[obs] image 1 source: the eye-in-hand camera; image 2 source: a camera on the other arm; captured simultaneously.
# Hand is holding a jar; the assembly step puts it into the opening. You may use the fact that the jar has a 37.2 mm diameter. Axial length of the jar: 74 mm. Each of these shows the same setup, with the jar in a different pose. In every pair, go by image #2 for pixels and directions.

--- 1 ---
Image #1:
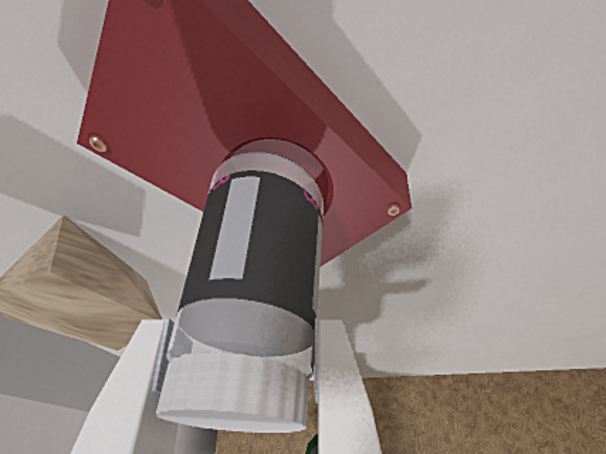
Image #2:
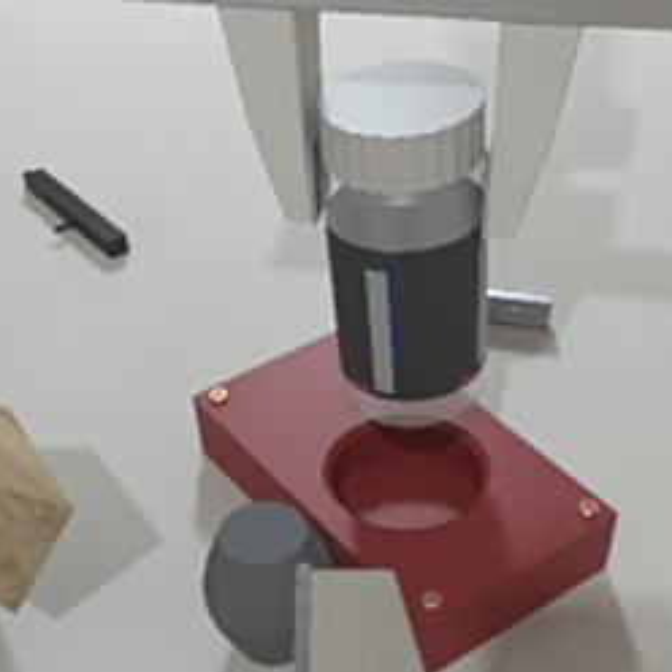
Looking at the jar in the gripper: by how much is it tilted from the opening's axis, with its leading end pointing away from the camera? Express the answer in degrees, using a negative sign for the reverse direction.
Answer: -1
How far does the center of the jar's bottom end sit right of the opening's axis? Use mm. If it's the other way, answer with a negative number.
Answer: 1.6
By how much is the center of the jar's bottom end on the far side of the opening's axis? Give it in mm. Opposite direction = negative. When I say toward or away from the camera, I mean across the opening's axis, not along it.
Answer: 12.6
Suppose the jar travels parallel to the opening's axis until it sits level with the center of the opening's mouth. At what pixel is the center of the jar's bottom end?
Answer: [413, 437]
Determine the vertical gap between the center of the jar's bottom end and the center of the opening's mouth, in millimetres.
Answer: 17.4 mm

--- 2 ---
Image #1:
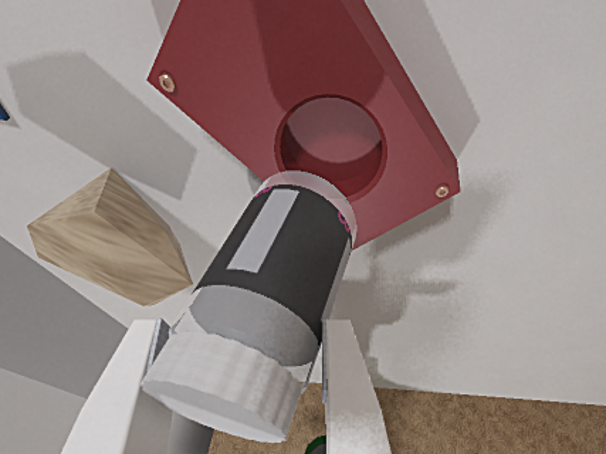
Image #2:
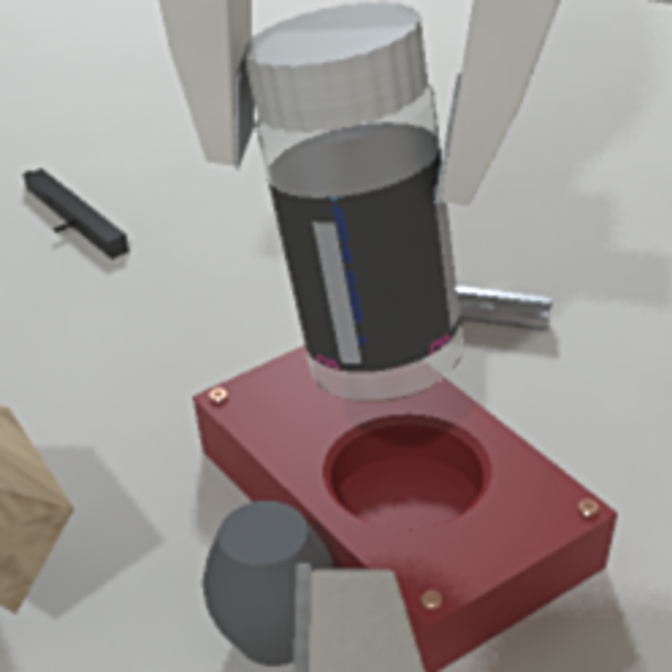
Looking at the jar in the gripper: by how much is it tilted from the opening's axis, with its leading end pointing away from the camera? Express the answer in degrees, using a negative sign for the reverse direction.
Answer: -6
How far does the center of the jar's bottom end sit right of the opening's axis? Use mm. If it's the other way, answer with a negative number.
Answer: -4.9
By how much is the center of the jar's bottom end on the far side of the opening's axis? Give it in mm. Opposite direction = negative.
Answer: 0.2
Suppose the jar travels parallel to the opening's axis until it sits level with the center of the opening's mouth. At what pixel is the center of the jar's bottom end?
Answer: [388, 468]
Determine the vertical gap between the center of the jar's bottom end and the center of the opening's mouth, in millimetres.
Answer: 33.7 mm

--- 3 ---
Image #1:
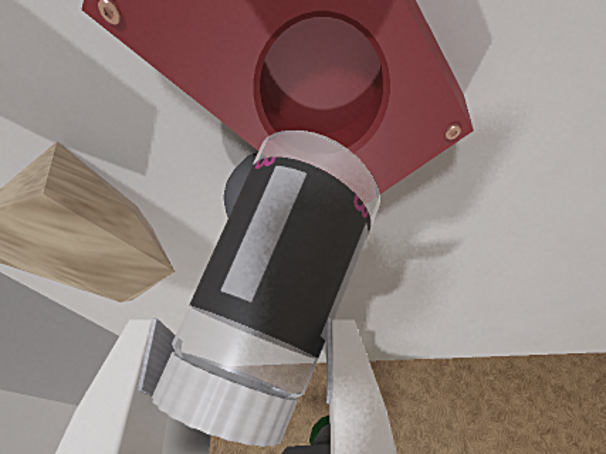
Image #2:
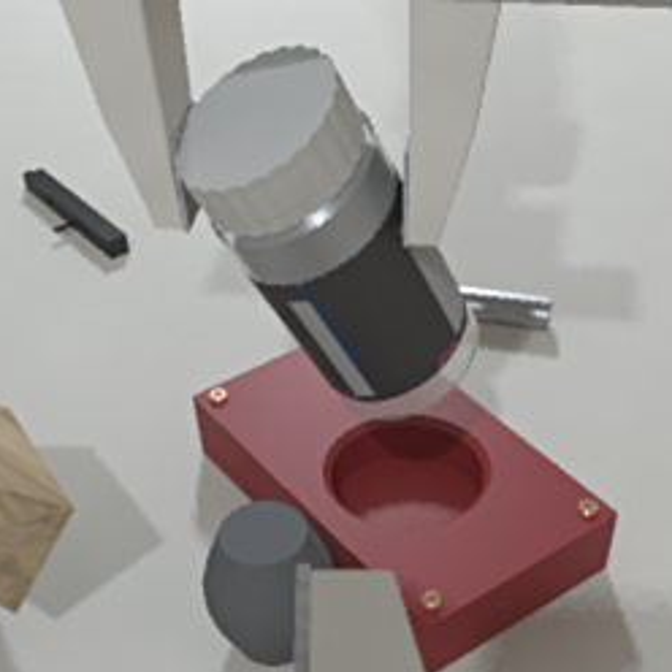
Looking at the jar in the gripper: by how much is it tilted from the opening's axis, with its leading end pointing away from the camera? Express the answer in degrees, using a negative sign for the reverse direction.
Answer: 13
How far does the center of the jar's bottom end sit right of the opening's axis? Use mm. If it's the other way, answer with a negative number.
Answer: 0.0
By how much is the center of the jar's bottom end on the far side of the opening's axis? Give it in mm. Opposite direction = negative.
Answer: 0.0
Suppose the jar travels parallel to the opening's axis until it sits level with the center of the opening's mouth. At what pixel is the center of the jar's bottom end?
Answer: [406, 468]
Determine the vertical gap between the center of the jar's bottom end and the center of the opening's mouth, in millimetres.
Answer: 35.0 mm

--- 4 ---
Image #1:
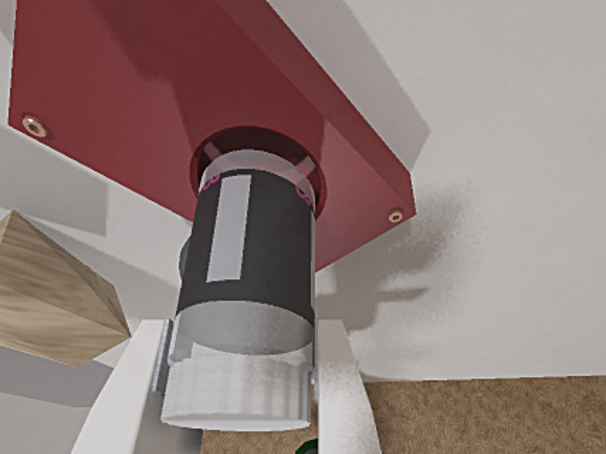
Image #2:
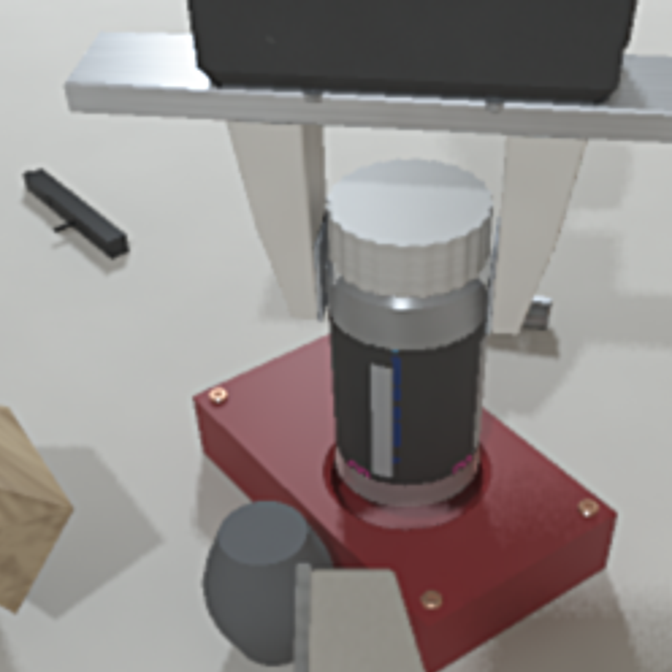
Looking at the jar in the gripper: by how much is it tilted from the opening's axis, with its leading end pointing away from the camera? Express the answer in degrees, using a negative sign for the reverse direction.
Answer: 0
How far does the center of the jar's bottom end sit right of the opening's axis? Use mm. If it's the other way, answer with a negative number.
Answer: 0.0
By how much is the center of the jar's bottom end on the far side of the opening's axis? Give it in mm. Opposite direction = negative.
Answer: 0.0
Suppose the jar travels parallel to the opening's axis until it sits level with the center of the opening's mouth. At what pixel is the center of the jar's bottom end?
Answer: [406, 468]
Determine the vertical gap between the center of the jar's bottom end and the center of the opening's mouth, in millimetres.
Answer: 2.0 mm

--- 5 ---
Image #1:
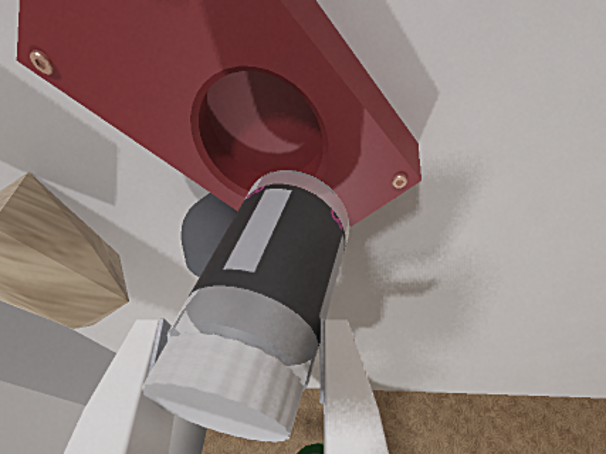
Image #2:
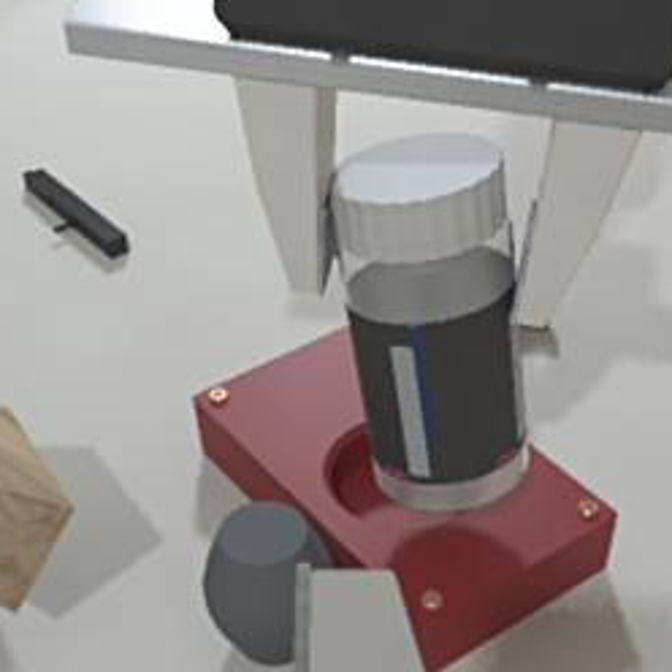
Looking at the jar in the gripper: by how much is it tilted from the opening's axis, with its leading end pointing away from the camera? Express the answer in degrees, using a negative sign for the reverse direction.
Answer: -7
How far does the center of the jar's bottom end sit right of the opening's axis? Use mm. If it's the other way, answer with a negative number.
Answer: 11.5
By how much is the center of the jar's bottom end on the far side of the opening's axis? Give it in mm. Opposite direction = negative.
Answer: -16.6
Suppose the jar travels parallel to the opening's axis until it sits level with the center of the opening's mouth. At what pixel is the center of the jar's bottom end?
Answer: [449, 513]
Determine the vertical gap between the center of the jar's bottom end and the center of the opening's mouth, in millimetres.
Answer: 14.7 mm
